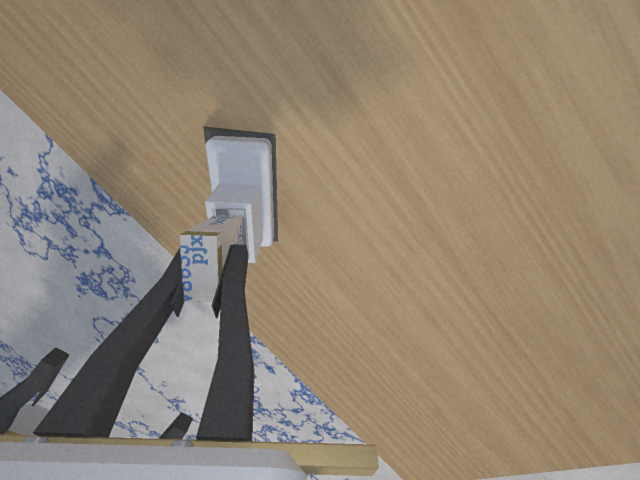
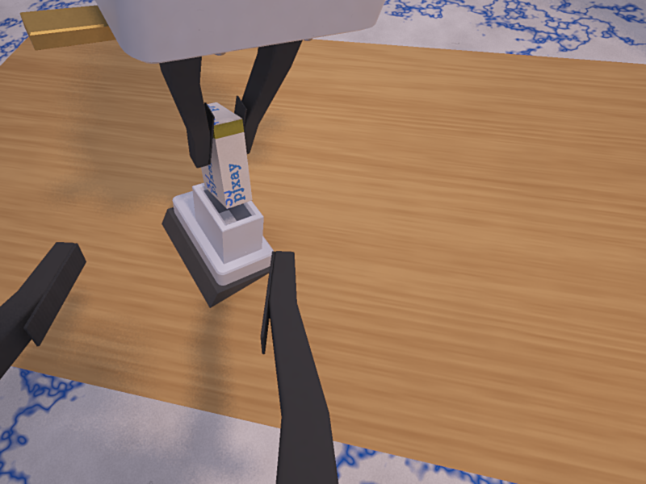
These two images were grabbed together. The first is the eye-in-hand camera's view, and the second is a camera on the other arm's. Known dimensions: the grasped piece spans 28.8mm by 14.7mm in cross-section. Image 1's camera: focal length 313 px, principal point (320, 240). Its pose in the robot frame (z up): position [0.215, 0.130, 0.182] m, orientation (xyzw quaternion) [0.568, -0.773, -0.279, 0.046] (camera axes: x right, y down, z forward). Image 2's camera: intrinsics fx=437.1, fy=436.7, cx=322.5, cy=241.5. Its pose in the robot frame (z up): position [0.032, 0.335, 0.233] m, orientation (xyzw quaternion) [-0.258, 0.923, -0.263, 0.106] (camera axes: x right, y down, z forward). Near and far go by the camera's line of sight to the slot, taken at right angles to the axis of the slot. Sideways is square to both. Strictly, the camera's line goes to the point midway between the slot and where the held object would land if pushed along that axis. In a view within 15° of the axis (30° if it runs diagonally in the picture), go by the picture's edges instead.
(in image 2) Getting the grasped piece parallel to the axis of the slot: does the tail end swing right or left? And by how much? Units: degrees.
right, 6.5 deg

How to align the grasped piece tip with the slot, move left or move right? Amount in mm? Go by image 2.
left, 0.5 mm

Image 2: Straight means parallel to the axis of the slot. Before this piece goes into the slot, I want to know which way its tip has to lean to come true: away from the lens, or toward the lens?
Away from the lens

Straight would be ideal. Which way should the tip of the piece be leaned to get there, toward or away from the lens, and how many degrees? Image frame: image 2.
Away from the lens, 14.7°

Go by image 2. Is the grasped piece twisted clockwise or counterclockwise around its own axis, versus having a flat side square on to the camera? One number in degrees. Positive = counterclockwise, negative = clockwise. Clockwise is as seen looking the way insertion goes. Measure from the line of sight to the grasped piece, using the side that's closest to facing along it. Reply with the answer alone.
20.7

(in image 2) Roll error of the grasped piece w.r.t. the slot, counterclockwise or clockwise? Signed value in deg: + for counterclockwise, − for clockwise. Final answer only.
0.0

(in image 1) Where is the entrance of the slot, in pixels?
(231, 234)

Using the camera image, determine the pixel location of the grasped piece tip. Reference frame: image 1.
(228, 241)

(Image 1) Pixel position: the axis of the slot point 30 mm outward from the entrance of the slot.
(216, 265)

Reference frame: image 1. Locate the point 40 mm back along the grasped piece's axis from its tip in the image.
(203, 265)

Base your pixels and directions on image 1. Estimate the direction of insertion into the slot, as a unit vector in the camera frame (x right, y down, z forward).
[0.00, -0.51, 0.86]

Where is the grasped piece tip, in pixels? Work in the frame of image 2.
(228, 193)

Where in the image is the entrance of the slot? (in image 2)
(227, 201)

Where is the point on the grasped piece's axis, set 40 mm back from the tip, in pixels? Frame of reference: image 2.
(216, 122)

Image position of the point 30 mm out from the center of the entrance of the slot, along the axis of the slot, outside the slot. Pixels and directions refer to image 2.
(226, 158)

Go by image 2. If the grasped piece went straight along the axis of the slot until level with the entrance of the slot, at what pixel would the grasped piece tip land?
(228, 202)

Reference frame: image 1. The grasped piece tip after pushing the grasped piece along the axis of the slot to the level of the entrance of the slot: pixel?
(231, 235)

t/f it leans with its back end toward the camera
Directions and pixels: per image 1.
true

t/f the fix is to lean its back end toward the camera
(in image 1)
false
